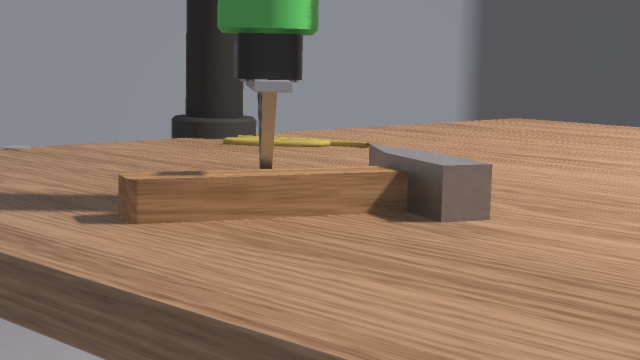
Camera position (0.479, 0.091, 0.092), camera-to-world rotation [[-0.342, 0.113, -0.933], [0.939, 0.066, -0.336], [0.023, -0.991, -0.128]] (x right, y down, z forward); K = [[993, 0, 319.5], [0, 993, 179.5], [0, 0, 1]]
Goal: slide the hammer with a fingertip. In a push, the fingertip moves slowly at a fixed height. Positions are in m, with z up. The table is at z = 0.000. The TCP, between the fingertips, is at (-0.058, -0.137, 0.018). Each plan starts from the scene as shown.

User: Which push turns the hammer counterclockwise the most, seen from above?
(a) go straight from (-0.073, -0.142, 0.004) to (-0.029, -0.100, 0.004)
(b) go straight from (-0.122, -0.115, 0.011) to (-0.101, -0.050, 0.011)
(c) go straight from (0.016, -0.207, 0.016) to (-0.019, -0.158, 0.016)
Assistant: (a)

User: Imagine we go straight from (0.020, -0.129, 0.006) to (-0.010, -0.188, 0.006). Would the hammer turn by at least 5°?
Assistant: Yes

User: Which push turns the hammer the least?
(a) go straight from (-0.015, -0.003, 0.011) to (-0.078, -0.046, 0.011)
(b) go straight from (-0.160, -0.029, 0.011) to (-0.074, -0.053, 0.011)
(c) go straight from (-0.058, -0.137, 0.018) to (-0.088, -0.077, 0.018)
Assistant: (a)
